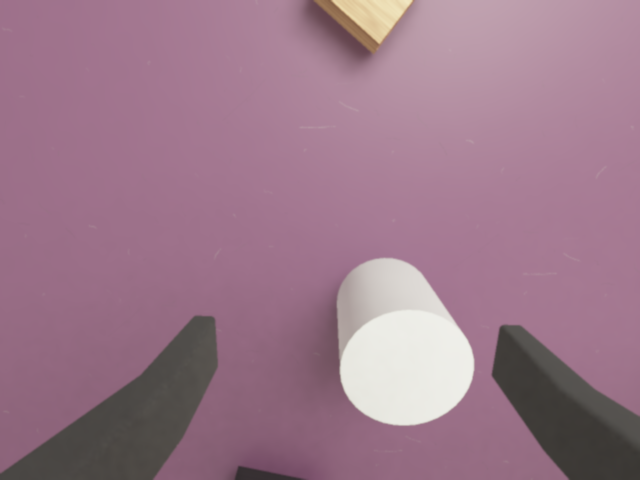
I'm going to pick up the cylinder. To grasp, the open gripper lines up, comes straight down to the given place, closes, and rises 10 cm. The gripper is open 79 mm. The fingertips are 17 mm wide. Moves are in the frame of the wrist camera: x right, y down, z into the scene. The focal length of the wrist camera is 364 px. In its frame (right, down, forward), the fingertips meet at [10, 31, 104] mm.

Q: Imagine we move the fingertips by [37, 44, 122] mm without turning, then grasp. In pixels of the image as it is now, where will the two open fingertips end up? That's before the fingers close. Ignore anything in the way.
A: [332, 357] and [460, 361]

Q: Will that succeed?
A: Yes

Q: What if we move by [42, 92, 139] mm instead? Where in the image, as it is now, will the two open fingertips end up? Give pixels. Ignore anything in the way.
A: [338, 421] and [457, 425]

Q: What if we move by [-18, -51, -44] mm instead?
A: [28, 106] and [514, 115]

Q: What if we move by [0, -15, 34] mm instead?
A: [242, 277] and [451, 282]

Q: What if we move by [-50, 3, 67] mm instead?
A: [150, 309] and [319, 313]

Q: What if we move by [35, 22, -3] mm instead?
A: [340, 424] and [628, 433]

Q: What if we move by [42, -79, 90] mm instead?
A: [343, 147] and [492, 150]

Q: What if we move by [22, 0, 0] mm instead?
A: [293, 343] and [572, 351]

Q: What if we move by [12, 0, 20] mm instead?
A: [268, 327] and [502, 334]
